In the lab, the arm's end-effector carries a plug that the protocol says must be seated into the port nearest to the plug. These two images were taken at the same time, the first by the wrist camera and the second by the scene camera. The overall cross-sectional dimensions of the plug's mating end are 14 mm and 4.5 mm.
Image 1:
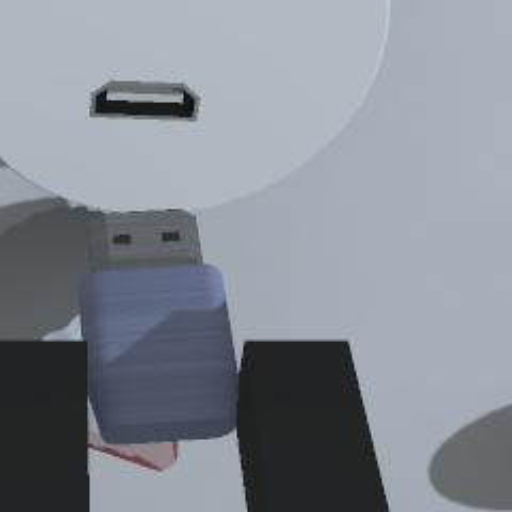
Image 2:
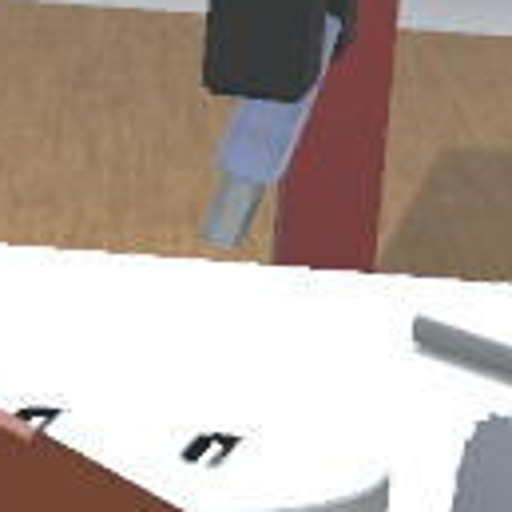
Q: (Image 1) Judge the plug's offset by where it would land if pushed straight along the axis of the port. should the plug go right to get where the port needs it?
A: yes
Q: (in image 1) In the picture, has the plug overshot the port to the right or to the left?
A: It has overshot to the left.
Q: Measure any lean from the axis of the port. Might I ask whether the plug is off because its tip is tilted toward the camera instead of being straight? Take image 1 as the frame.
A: Yes
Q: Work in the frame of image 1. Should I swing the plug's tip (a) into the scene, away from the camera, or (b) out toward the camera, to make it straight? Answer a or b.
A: a
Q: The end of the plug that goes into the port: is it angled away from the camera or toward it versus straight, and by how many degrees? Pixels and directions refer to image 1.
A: Toward the camera, 16.9°
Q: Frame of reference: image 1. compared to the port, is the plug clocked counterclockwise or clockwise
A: counterclockwise
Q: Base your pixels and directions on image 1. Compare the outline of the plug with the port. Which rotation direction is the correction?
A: Clockwise
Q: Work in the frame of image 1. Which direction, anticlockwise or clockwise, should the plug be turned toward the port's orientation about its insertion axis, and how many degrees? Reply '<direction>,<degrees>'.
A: clockwise,2.8
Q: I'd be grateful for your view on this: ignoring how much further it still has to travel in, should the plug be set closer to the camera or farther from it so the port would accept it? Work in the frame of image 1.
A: farther
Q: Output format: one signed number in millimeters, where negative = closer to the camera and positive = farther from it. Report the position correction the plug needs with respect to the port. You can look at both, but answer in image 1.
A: 0.6
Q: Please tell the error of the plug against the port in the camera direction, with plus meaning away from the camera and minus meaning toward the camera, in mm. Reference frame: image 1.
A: -0.6 mm
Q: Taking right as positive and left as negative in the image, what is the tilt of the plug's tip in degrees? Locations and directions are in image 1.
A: -2.5°
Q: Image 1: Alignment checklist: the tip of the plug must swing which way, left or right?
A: right
